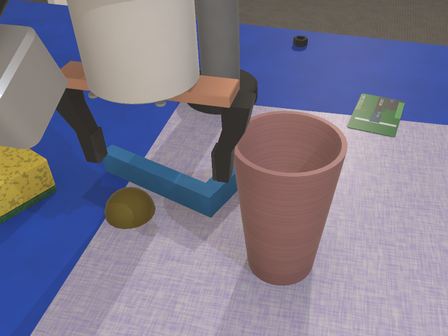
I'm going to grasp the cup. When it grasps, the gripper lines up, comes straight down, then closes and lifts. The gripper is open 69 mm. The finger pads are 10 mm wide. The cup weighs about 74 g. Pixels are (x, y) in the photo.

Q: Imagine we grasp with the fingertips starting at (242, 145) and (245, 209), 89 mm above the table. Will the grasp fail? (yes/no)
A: yes
